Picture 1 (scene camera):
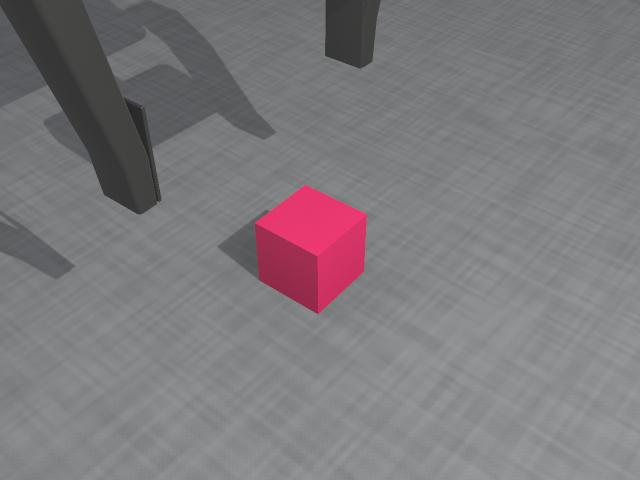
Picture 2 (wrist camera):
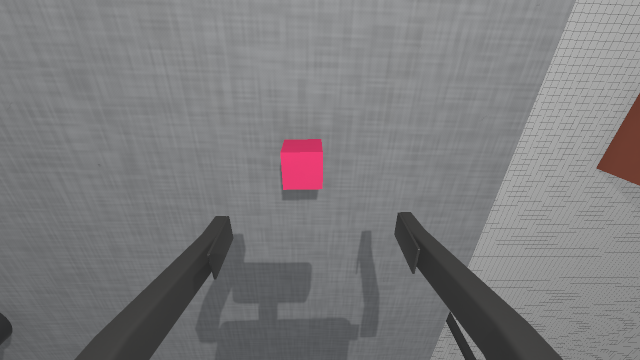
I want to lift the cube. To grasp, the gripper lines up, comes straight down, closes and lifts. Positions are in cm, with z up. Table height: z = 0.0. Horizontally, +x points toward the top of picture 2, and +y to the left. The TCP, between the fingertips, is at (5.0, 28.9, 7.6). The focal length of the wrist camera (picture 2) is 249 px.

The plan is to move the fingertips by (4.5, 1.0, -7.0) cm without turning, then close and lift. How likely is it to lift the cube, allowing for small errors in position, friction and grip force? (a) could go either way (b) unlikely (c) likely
a
